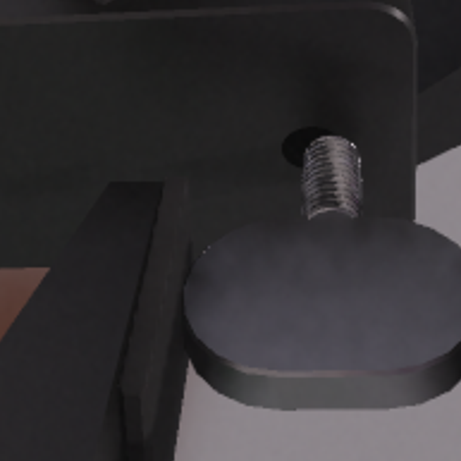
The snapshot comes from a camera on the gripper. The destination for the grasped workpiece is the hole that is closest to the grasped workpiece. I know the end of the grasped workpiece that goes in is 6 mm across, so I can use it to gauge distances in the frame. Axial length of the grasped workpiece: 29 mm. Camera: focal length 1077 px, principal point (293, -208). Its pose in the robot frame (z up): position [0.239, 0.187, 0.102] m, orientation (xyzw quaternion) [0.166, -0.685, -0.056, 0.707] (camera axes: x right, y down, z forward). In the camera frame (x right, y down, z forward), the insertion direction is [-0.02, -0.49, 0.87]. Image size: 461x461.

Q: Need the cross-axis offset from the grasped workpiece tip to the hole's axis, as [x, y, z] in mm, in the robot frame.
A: [0.3, 0.1, -2.2]
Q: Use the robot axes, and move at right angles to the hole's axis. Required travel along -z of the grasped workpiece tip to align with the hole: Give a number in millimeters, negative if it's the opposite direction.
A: 2
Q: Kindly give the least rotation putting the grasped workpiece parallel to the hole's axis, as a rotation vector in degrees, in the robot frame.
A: [2, -6, 10]
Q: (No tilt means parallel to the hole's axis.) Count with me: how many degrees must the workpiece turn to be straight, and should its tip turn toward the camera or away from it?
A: 11 degrees, toward the camera.
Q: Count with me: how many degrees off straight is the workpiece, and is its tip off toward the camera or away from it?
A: 11 degrees, away from the camera.
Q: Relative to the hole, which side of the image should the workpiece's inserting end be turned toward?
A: Left
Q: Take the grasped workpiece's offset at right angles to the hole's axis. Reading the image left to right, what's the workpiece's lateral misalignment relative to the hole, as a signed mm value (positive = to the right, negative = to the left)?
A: +2 mm
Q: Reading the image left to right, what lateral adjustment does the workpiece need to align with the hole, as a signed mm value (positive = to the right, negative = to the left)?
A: -2 mm
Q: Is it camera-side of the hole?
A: No.
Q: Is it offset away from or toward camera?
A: Away
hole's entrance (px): (311, 148)
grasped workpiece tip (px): (331, 158)
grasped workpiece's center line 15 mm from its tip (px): (332, 262)
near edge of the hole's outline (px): (310, 126)
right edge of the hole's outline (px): (341, 147)
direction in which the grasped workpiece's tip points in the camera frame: [0.03, -0.31, 0.95]
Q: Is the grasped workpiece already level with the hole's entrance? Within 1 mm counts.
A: yes
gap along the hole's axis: 1 mm
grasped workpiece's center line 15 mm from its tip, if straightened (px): (339, 286)
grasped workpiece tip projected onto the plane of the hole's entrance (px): (331, 153)
